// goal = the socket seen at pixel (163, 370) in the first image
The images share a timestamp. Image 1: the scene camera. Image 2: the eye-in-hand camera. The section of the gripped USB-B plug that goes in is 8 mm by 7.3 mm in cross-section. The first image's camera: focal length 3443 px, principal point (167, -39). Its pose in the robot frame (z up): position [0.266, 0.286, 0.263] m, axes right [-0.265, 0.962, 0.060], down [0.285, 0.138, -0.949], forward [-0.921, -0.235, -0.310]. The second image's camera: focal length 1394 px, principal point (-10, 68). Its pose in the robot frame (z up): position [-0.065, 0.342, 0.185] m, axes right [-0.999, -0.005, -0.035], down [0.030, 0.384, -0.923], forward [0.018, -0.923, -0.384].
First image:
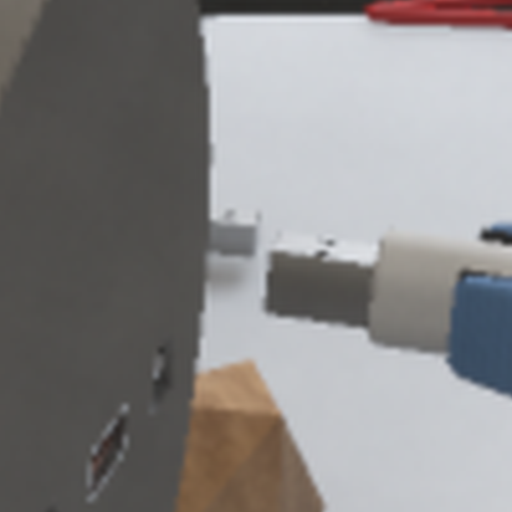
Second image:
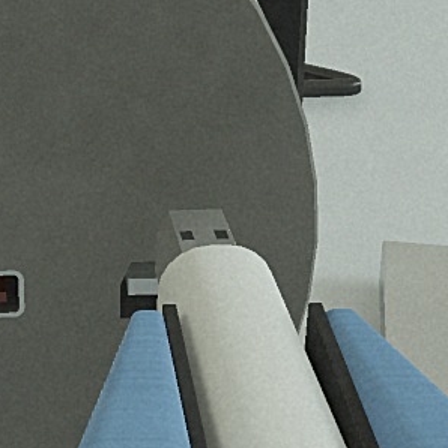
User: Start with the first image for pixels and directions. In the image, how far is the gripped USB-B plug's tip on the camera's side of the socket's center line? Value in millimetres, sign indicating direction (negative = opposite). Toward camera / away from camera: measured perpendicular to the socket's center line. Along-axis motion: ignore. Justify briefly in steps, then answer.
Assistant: The first image: tip at (272, 271), socket at (163, 370)
The second image: tip at (193, 238), socket at (156, 289)
Let g be the gap along the axis, d the offset away from the first image's camera, and s the offset downward in the first image
s ≈ -13.1 mm
In the first image it looks 10.2 mm out along the axis: 0.98 g + 0.22 d = 10.2
In the second image it looks 4.9 mm across the axis (right is positive): 0.82 d - 0.57 s = 4.9
Solving: g = 11.1 mm, d = -3.1 mm
Answer: 3.1
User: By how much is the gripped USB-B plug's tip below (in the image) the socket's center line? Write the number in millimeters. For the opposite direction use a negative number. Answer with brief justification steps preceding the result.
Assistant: Tip at (272, 271), socket at (163, 370)
Gap along the axis ≈ 11.2 mm
Pushed straight in, it lands at (176, 255)
Its miss has a component of 115.8 px up in the image
Scale that way ≈ 8.86 px/mm
Offset = 115.8 / 8.86 = 13.1 mm
Answer: -13.1
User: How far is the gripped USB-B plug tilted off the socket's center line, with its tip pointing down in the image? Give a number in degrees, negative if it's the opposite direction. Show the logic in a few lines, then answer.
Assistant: Tip at (272, 271)
10 mm back along its center line: (360, 283)
If it were straight, that would be at (359, 285)
The difference has a component of 1.6 px up in the image
At about 8.98 px/mm, that's 1.6 / 8.98 = 0.2 mm
Its back end leans asin(0.2 / 10) = 1° that way, so its tip points down in the image
Answer: 1
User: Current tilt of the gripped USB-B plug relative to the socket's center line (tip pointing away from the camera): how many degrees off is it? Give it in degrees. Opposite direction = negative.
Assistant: -2
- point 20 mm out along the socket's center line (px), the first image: (334, 400)
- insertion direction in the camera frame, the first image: [-0.96, -0.14, 0.23]
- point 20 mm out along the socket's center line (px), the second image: (176, 391)
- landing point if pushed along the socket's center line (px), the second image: (180, 190)
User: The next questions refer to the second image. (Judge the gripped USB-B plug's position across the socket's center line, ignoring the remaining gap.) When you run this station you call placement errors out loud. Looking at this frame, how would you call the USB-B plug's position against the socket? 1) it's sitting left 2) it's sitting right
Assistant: 2
